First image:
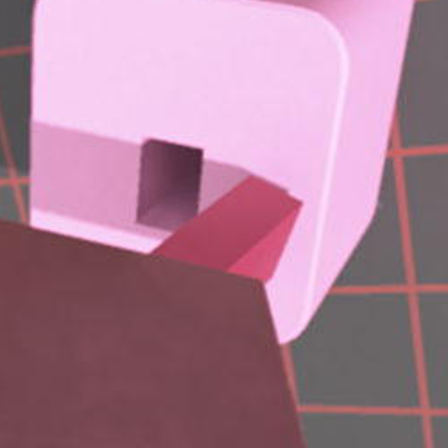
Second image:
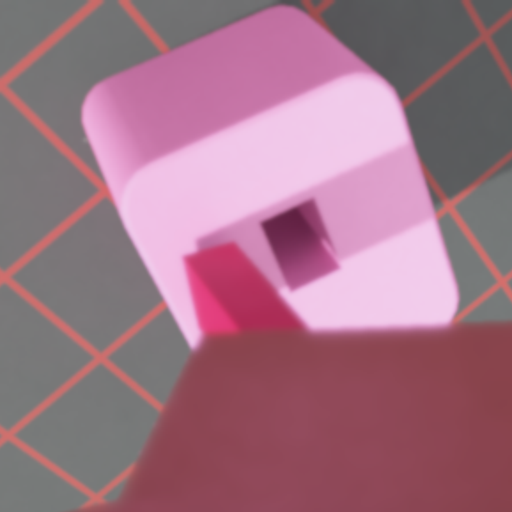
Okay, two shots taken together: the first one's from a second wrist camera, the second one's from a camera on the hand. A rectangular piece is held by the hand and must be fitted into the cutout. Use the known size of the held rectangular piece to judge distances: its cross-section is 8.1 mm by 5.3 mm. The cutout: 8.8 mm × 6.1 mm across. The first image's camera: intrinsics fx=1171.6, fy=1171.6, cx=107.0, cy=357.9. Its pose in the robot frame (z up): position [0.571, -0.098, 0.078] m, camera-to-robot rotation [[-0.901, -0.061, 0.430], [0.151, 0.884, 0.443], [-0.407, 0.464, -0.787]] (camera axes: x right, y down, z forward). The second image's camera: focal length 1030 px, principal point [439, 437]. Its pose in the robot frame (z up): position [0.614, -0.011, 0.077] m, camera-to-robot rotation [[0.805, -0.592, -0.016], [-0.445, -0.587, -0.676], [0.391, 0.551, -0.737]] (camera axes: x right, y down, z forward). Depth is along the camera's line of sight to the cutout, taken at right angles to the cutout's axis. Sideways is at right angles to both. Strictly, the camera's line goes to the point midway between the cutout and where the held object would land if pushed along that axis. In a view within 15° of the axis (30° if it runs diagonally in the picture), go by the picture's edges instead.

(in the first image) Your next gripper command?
Tilt the rectangular piece's rear end 5° right, pivoting on its leading end. Twist it 13° counterclockwise, as seen from its rear end. Move the rectangular piece 9.5 mm left and 1.6 mm up in the image. Then push it straight in.
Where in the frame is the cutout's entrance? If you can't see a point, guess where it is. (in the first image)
[169, 187]
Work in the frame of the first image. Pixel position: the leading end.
[262, 226]
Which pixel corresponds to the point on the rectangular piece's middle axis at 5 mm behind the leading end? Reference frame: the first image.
[239, 246]
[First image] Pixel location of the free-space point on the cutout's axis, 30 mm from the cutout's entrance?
[15, 334]
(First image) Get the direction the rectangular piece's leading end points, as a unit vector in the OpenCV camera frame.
[0.49, -0.42, 0.76]
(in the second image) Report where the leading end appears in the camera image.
[214, 284]
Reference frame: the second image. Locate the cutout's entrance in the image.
[301, 246]
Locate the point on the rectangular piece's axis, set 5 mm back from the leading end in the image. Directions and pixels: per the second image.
[231, 305]
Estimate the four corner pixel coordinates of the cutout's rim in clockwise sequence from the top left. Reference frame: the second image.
[258, 222], [314, 196], [342, 268], [290, 293]
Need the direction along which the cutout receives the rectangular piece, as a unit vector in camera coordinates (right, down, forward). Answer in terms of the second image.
[-0.39, -0.55, 0.74]
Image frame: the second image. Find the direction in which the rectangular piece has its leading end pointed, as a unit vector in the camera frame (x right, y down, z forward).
[-0.48, -0.52, 0.71]
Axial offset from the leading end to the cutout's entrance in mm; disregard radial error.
1.4 mm
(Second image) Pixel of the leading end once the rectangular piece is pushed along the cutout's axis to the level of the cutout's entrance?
[211, 277]
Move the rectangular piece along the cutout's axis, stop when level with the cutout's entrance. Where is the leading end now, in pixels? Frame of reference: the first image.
[267, 220]
